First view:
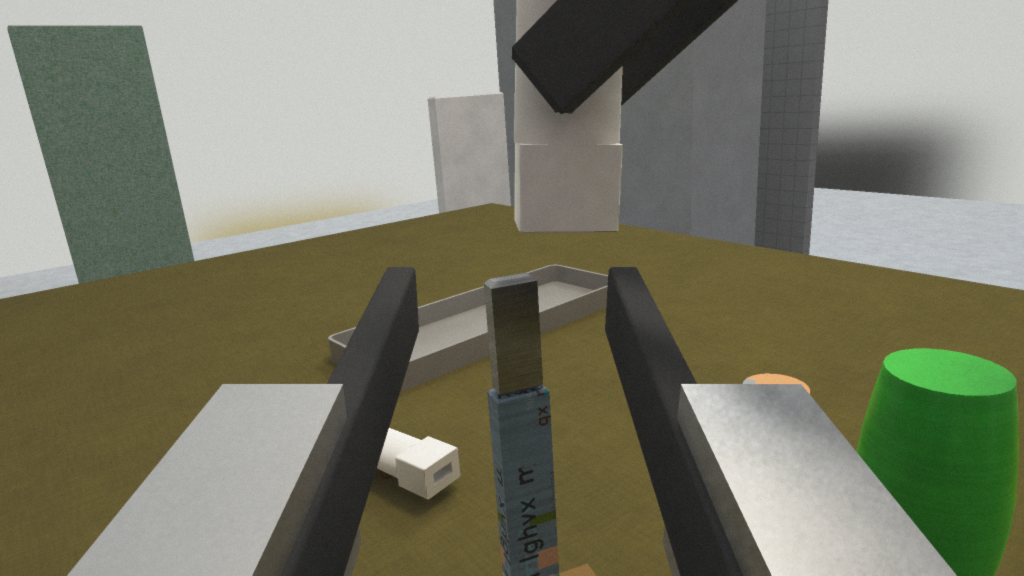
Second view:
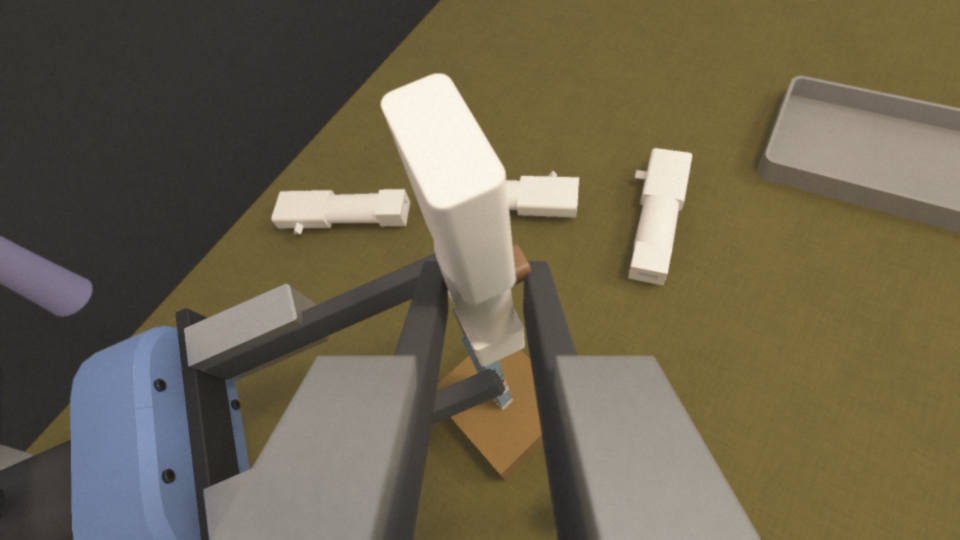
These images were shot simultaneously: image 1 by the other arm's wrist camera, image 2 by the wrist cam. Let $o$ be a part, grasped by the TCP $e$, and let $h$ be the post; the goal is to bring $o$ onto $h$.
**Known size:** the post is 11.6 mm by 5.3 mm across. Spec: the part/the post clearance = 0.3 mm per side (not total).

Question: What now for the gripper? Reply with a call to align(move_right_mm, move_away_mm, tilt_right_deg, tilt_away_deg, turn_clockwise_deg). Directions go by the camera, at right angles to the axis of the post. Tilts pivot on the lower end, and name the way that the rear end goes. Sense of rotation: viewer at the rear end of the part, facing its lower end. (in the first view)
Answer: align(-13.6, -6.4, -4, -1, -18)
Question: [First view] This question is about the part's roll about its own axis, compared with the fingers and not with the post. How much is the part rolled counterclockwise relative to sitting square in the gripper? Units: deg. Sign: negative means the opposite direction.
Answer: 25
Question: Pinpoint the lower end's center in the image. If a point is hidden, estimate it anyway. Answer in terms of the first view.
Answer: (564, 225)
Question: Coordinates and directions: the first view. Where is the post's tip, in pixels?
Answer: (510, 277)
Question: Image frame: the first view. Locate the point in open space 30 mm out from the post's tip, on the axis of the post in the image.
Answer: (501, 148)
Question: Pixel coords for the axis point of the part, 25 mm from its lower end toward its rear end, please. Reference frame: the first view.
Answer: (567, 118)
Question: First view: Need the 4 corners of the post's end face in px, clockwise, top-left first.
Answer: (489, 279), (525, 272), (530, 275), (493, 282)
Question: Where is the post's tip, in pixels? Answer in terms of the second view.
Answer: (466, 314)
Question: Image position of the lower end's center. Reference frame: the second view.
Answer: (490, 329)
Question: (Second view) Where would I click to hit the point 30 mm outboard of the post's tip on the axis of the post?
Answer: (451, 277)
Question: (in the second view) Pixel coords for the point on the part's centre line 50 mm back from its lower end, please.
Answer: (473, 266)
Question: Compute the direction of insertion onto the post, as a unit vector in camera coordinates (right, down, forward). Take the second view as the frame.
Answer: [0.13, 0.47, 0.87]
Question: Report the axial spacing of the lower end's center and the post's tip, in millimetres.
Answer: 10 mm
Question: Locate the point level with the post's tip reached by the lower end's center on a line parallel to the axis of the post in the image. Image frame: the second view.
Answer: (493, 339)
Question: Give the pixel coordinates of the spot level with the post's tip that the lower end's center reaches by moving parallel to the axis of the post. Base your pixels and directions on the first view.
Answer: (566, 266)
